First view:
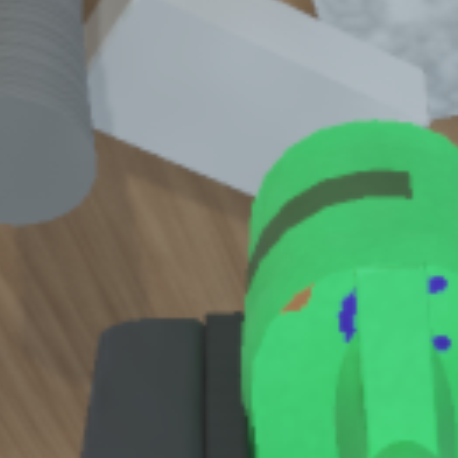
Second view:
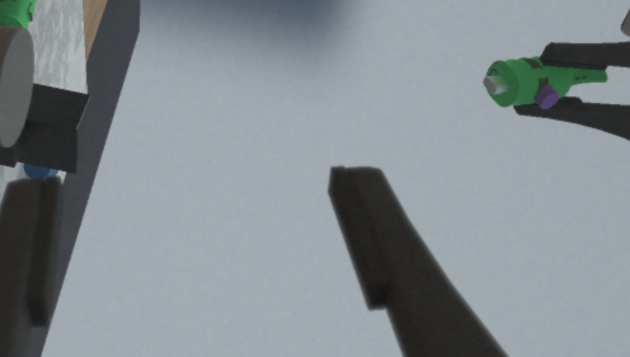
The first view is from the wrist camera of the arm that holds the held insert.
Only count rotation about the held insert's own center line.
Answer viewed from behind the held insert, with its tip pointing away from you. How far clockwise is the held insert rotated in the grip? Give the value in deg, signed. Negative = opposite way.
-3

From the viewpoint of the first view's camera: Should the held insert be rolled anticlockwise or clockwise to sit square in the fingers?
Clockwise
